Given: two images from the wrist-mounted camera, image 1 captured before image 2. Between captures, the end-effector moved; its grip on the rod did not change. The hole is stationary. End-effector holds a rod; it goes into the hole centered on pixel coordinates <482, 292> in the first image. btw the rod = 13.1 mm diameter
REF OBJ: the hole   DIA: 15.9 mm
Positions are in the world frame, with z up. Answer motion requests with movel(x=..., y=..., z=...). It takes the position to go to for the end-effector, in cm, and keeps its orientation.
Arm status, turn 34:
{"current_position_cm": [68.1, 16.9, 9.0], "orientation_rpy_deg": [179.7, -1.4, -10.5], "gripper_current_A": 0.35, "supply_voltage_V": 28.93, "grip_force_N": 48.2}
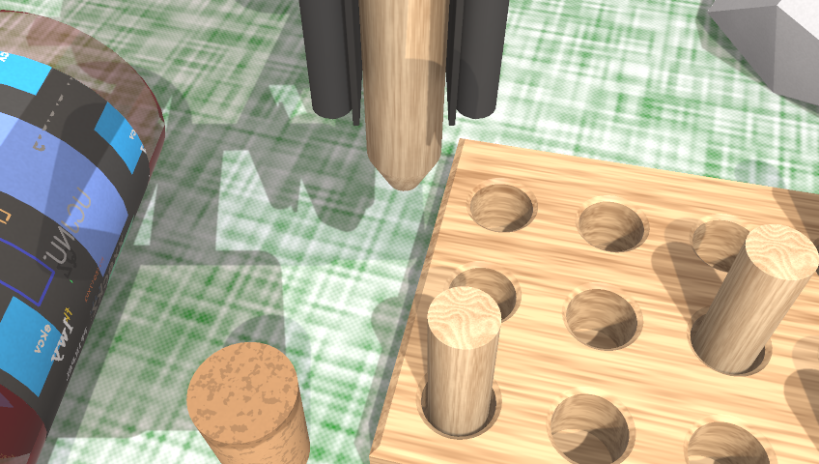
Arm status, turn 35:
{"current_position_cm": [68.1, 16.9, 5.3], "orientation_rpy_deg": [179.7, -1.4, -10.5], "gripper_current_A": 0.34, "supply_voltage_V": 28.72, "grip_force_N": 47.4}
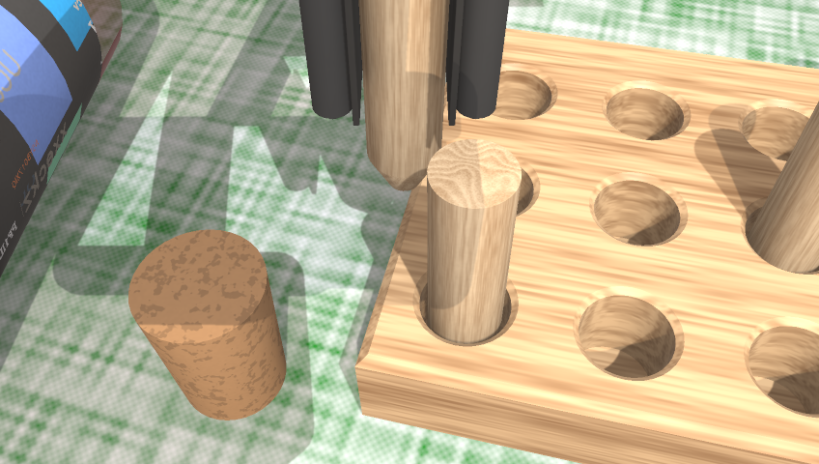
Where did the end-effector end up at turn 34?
[68.1, 16.9, 9.0]
